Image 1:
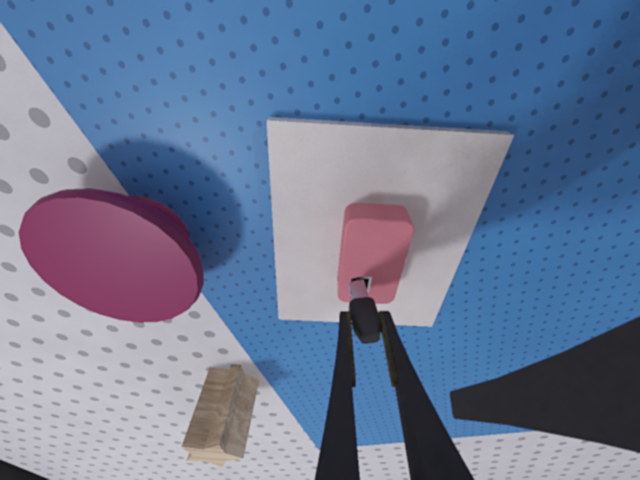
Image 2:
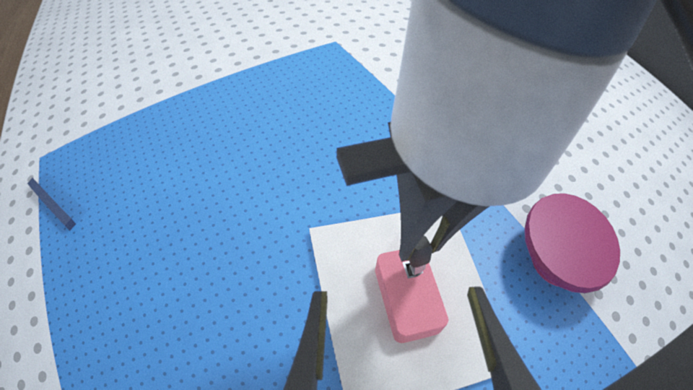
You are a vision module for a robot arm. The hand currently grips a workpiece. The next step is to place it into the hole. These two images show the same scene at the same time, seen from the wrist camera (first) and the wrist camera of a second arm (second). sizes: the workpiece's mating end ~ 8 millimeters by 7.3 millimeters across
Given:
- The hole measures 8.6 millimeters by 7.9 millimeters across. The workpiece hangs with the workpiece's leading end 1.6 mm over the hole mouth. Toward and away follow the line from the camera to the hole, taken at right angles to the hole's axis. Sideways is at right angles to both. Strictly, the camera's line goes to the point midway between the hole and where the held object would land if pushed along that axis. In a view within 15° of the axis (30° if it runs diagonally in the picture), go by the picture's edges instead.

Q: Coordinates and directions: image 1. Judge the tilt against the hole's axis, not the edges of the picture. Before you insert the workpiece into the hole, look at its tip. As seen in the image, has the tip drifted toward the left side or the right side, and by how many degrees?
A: The left side, 7 degrees
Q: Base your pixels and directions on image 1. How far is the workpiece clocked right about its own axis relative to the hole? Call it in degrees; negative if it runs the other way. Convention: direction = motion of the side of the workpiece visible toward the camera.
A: -4
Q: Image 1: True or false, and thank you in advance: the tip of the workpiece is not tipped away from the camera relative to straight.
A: True
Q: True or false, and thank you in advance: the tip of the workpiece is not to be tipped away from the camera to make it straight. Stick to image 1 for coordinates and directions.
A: False
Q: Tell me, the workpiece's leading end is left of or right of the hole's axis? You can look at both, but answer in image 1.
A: Left
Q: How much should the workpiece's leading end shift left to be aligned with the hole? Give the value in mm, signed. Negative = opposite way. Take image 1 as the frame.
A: -2.3
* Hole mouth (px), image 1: [360, 284]
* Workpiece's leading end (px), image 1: [355, 286]
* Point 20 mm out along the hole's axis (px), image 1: [364, 316]
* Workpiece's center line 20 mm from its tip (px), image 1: [365, 318]
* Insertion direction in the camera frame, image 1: [0.02, -0.59, 0.81]
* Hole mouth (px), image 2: [413, 268]
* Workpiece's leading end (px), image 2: [417, 267]
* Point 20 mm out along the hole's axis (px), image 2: [419, 252]
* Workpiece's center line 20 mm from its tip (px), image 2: [419, 251]
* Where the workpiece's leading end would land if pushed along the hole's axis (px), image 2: [417, 268]
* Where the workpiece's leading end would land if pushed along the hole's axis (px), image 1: [355, 283]
